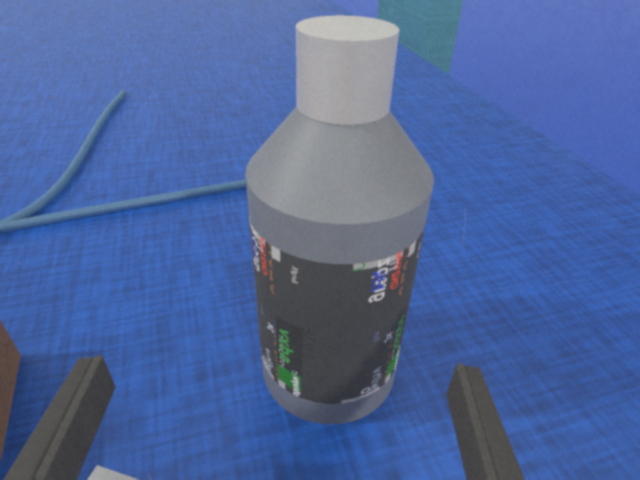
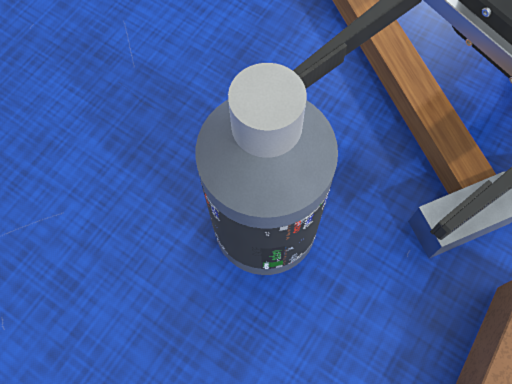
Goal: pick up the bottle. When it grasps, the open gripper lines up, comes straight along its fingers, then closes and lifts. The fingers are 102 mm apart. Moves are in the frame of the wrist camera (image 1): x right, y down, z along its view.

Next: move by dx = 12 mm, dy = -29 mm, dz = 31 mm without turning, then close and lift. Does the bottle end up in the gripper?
Yes

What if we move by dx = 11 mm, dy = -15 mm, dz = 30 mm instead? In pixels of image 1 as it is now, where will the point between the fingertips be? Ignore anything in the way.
[318, 310]

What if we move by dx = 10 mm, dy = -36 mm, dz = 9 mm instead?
[314, 252]

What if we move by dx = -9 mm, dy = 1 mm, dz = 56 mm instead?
[271, 337]

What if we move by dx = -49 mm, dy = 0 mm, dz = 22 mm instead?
[145, 355]
